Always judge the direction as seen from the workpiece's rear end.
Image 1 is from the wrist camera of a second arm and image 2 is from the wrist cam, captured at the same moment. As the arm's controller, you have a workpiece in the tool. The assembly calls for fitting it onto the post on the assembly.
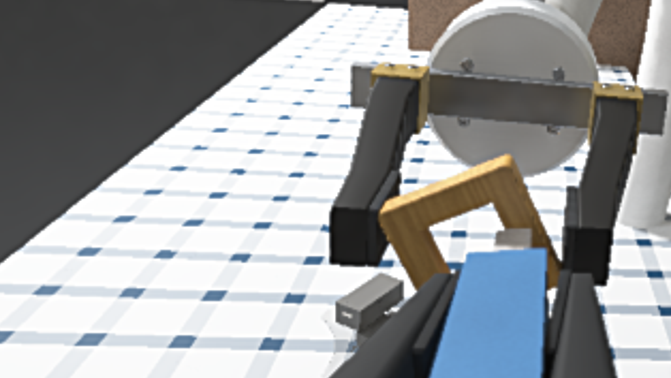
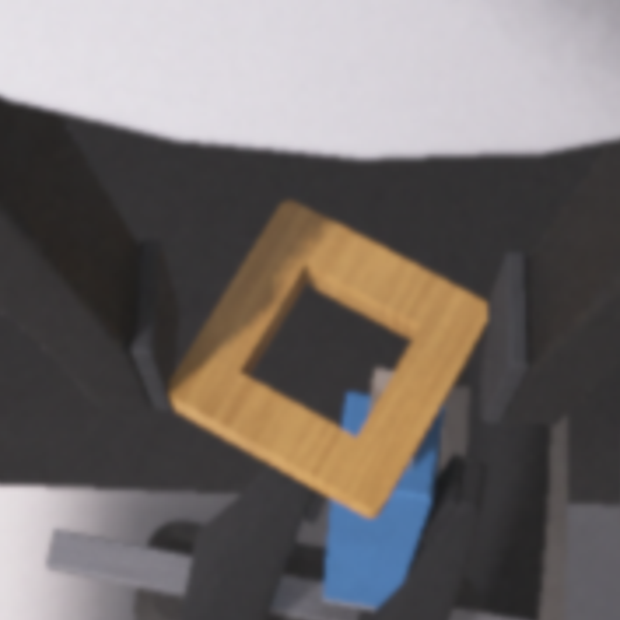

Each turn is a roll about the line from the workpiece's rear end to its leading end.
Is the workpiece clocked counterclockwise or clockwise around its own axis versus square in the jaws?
clockwise
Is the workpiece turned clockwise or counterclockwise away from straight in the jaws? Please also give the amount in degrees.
clockwise, 28 degrees
